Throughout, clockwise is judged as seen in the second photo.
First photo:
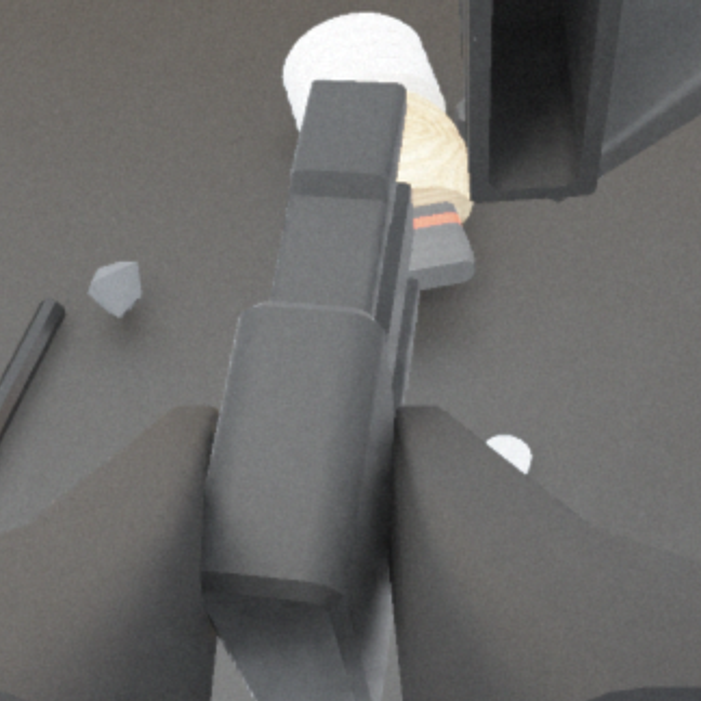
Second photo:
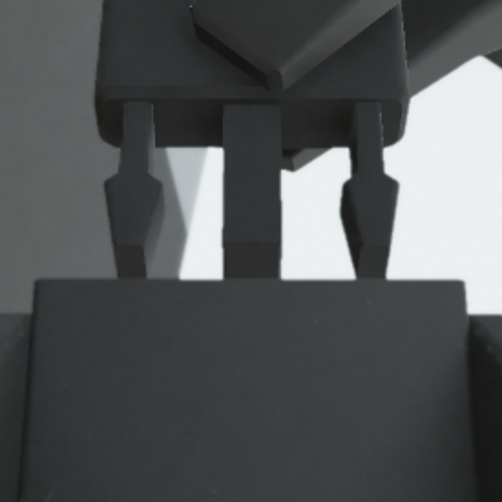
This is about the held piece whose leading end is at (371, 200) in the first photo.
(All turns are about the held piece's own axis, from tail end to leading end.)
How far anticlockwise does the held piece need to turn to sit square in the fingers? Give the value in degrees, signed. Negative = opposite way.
6.4
